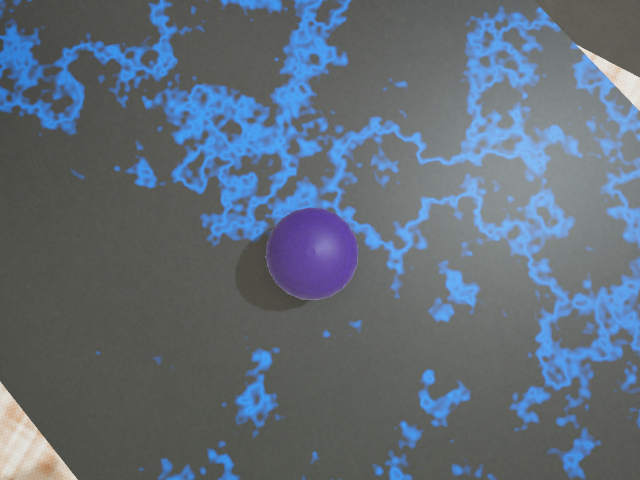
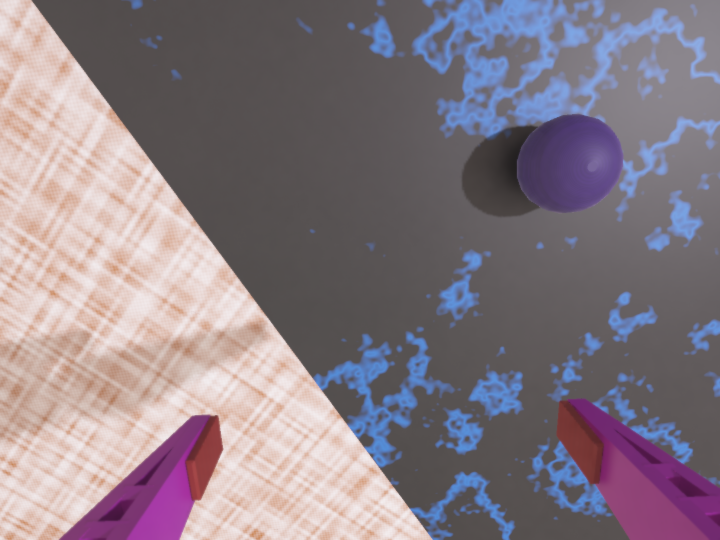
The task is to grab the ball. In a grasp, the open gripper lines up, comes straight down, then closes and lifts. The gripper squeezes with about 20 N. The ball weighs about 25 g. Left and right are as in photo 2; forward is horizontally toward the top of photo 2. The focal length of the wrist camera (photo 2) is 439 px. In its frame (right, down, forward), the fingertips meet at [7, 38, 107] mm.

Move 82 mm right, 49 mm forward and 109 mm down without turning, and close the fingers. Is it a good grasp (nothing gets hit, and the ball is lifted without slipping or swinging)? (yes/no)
yes

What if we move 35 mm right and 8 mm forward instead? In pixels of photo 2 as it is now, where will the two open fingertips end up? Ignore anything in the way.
[366, 400] and [708, 386]

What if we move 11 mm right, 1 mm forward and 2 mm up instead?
[265, 435] and [607, 420]

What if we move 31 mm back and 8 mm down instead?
[239, 510] and [530, 498]

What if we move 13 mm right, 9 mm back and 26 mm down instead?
[292, 402] and [558, 391]
